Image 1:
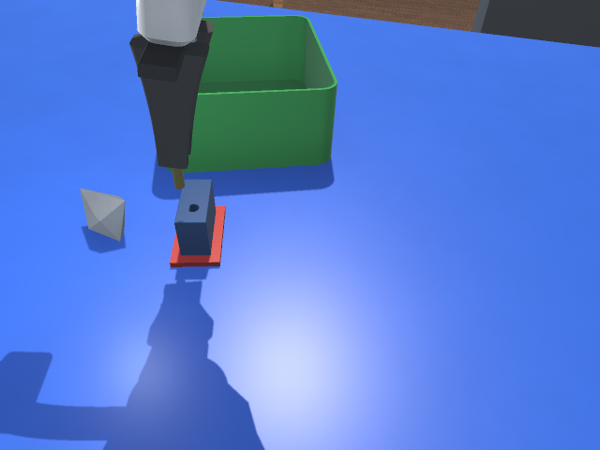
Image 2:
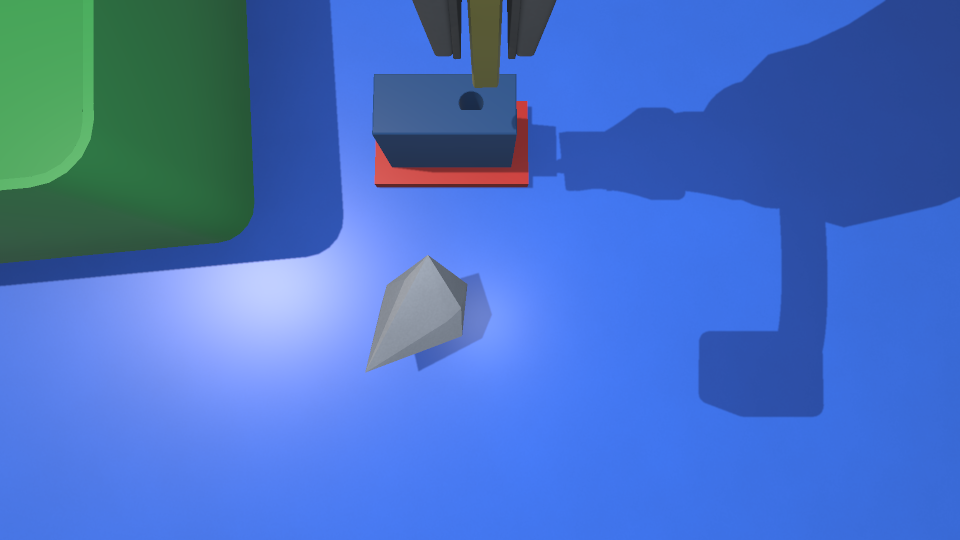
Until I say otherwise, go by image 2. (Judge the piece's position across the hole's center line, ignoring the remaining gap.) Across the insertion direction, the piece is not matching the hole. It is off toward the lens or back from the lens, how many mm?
Toward the lens, 5 mm.
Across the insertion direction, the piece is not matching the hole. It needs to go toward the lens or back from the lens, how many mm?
Back from the lens, 5 mm.
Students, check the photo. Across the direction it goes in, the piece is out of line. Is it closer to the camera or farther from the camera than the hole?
Closer
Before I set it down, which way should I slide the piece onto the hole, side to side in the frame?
Left
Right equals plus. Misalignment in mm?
4 mm
